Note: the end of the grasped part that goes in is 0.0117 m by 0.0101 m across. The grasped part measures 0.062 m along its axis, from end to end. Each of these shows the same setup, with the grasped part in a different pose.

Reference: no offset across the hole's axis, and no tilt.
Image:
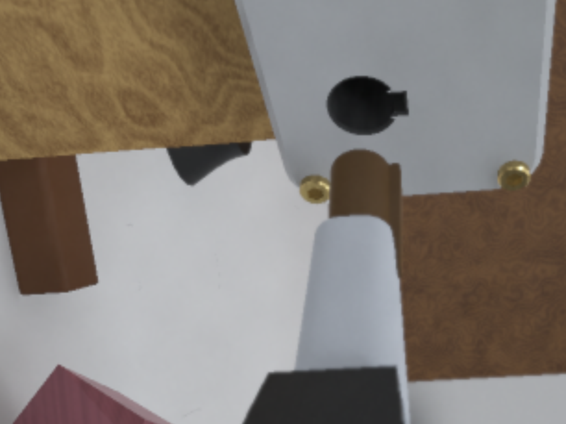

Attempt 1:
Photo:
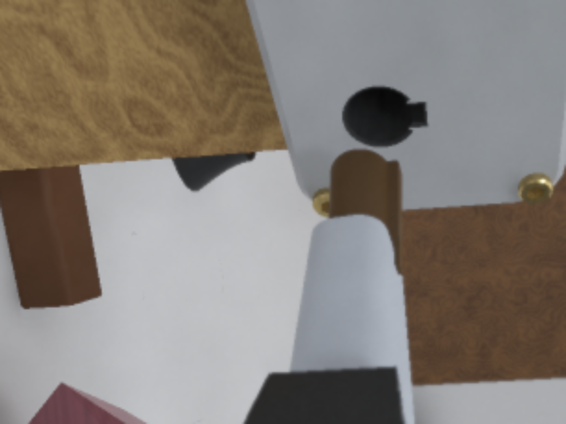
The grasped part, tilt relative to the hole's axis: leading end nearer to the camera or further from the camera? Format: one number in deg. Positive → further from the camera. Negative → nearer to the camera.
0
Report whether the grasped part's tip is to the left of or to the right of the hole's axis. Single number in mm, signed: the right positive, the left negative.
-3
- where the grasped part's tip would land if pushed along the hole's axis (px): (362, 133)

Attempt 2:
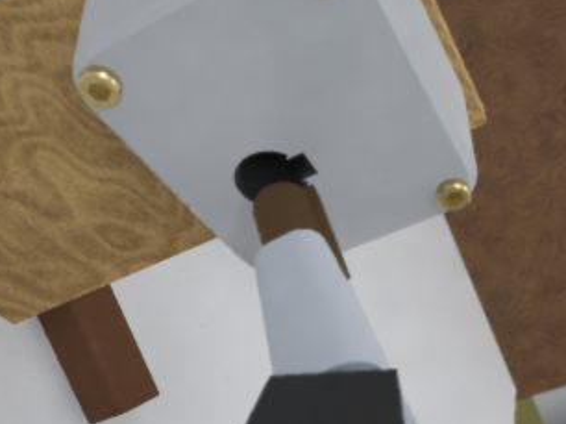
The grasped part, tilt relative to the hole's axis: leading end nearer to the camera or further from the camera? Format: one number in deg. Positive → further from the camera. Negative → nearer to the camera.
+8
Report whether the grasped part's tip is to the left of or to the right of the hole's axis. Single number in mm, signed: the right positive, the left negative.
+2
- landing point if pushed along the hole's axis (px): (281, 183)

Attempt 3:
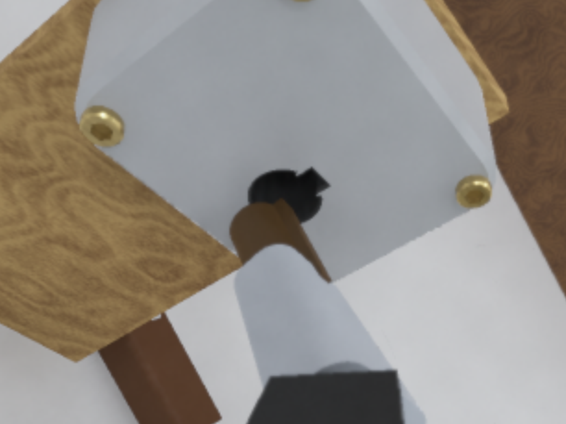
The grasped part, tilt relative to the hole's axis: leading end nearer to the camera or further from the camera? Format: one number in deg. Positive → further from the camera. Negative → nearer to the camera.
+12
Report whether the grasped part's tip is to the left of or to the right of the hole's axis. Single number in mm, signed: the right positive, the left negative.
-5
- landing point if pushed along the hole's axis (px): (257, 217)

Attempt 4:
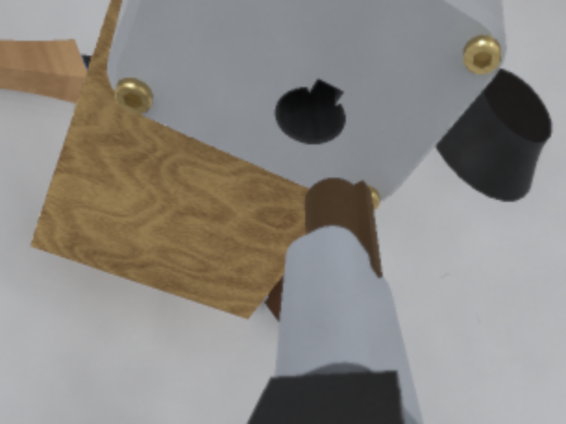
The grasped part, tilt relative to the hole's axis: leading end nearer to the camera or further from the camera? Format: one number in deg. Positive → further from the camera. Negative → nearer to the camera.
+10
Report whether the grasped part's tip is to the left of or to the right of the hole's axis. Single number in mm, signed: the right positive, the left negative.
+5
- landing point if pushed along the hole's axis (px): (336, 131)

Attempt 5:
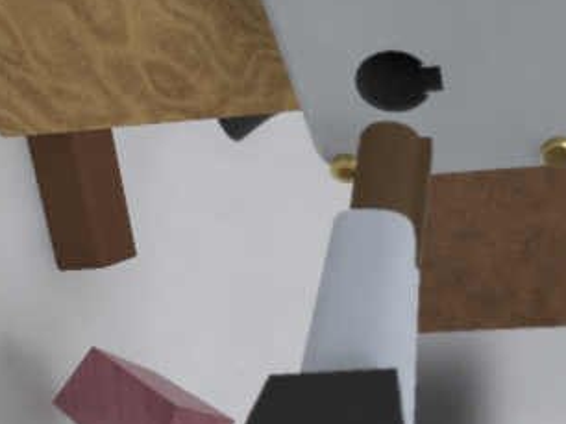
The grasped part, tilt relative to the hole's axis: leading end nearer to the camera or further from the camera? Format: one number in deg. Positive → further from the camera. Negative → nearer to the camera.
-6
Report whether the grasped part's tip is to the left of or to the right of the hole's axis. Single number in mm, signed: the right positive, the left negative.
0
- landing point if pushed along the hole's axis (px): (394, 84)

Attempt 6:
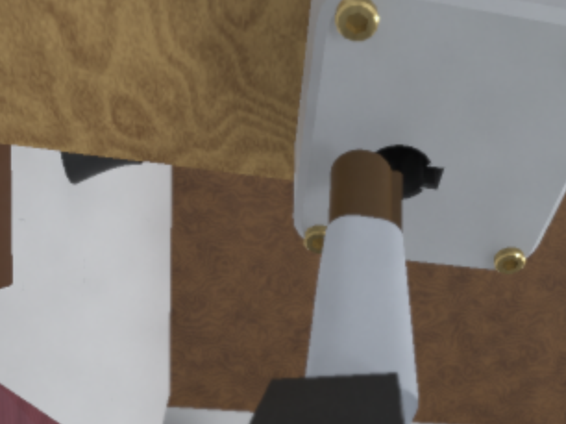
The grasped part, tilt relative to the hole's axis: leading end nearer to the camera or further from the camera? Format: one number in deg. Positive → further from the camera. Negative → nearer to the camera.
-2
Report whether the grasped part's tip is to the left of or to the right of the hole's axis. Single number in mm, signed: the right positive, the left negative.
-6
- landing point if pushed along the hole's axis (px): (360, 143)
